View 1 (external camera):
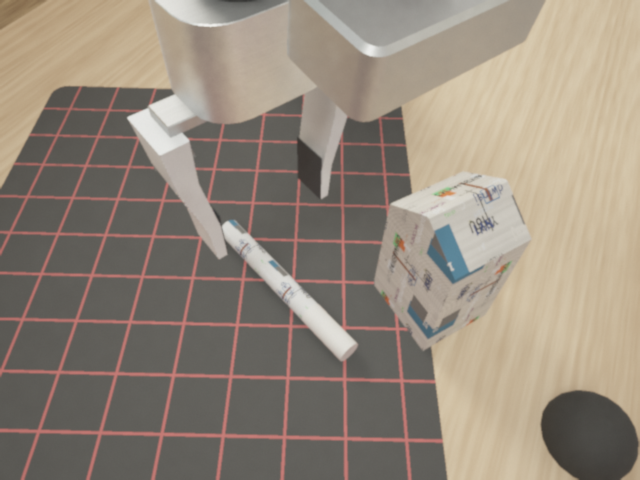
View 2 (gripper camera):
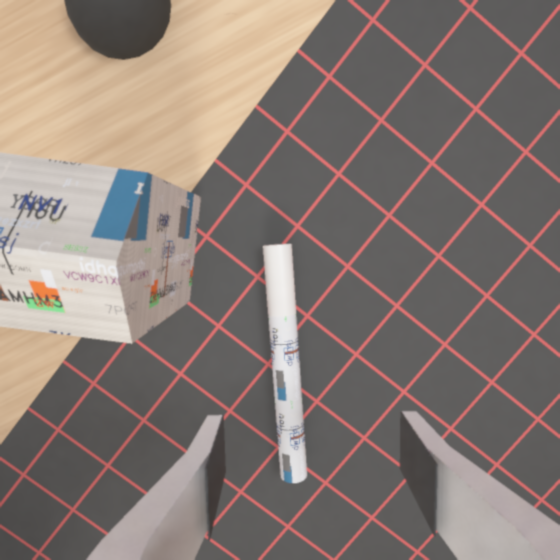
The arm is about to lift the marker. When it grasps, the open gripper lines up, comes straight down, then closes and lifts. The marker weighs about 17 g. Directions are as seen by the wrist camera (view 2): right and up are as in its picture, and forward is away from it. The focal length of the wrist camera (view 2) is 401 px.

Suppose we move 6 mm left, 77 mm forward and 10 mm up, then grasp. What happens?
The fingers miss it, and close on air.

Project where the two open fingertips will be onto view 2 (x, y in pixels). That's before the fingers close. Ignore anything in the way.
(232, 371) and (348, 368)
